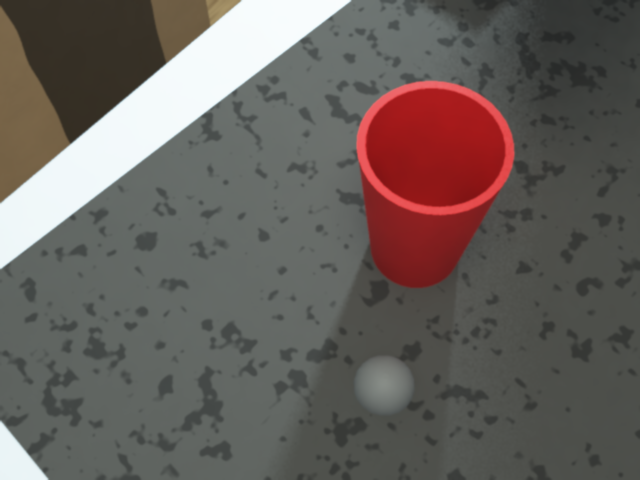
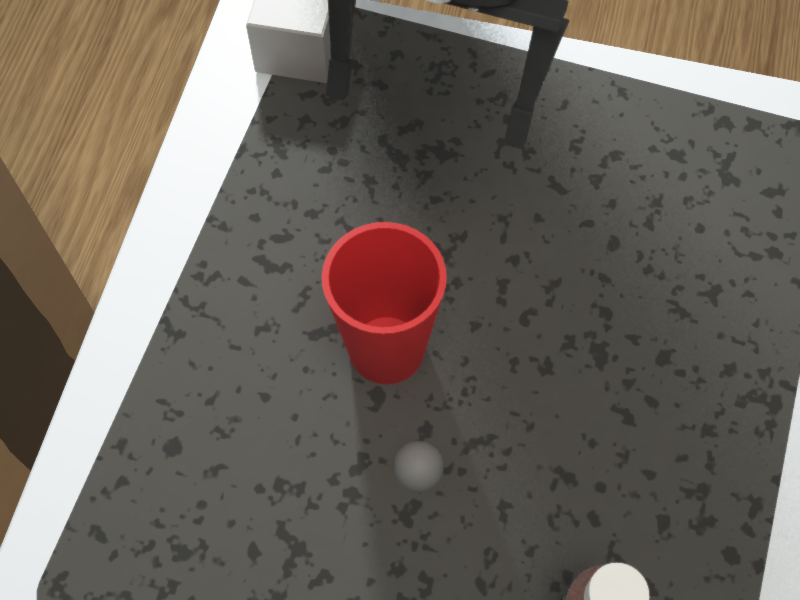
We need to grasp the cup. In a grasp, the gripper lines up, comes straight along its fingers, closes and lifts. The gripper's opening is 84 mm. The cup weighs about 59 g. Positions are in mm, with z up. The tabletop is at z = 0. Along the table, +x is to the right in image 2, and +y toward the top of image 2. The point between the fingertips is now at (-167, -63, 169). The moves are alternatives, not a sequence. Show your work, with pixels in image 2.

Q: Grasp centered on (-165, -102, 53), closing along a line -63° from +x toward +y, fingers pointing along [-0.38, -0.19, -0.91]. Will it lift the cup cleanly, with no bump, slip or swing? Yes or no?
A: Open fingertips: (393, 232) and (458, 347)
Their height above the table: 53 mm
Way in: clear.
The fingers overlap it by 8 mm from their tips.
They only catch its edge, so the first finger pushes it aside.
Answer: No

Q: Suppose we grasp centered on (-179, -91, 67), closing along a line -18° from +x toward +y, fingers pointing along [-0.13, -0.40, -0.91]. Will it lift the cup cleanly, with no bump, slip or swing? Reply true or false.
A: Open fingertips: (333, 241) and (471, 281)
Their height above the table: 67 mm
Way in: clear.
The fingers overlap it by 12 mm from their tips.
They meet a corner or a slope.
That's too steep for friction to hold.
Answer: false
